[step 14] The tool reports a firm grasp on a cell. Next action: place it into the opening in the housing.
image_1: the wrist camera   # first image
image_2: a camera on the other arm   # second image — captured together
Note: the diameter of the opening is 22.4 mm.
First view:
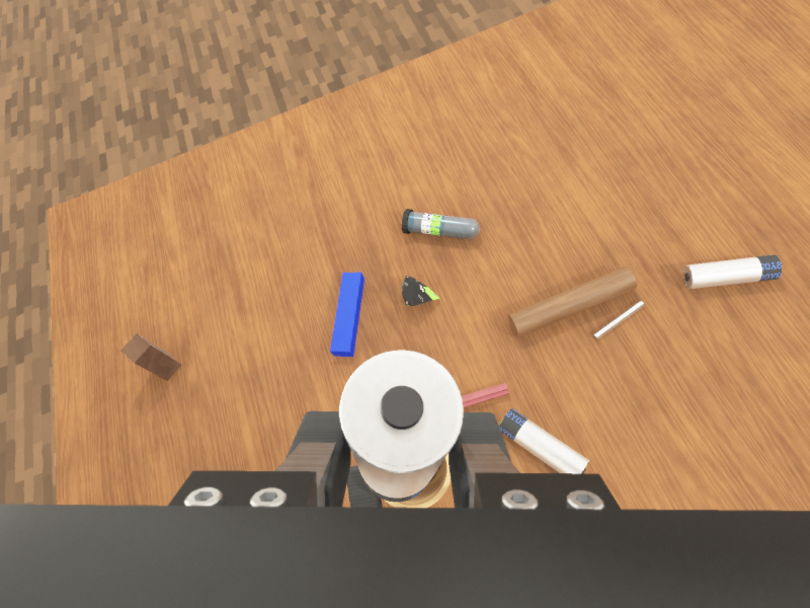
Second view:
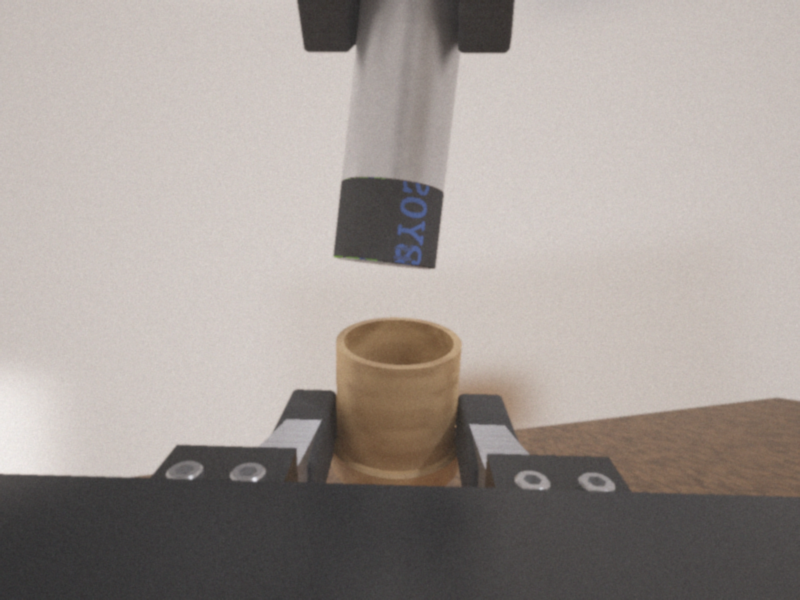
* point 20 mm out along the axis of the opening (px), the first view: x=412, y=483
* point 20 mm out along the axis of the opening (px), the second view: x=402, y=244
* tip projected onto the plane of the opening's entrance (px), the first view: x=397, y=454
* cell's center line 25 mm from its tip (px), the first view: x=398, y=449
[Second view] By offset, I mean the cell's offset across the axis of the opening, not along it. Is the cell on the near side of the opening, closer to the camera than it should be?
No
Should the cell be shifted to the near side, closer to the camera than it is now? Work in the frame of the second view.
Yes
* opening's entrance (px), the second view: x=399, y=340
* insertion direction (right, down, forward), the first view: [0.00, 0.10, 1.00]
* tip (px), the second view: x=384, y=264
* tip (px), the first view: x=396, y=463
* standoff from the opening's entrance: 14.6 mm
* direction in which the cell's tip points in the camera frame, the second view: [-0.11, 0.99, 0.04]
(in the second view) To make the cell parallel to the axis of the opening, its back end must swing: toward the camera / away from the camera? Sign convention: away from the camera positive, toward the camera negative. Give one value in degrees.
-17
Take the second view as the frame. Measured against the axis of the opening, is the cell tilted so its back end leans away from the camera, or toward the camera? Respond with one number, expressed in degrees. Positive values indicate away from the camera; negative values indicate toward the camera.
17
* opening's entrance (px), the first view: x=411, y=468
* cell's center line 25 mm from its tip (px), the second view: x=398, y=141
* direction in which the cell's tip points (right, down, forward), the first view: [-0.03, 0.40, 0.91]
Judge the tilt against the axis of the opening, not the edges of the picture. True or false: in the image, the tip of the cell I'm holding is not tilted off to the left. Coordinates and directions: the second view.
False
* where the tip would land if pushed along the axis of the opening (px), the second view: x=382, y=330
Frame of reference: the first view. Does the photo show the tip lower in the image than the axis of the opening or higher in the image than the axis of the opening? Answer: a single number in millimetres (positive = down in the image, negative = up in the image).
-4.3
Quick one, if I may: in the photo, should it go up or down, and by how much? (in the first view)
Down, 4.3 mm
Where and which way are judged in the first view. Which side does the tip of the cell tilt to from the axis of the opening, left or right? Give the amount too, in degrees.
left, 1°
